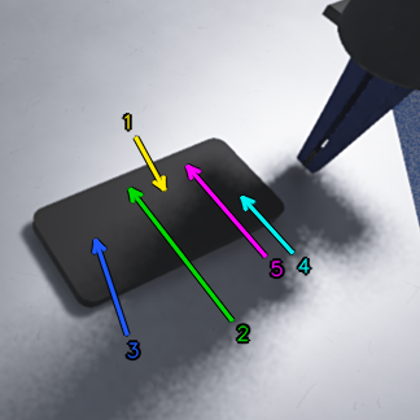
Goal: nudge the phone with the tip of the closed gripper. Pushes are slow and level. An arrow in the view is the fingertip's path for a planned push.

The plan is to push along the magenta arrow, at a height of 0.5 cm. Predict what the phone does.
It slides, and turns counterclockwise by about 40° (seen from above).
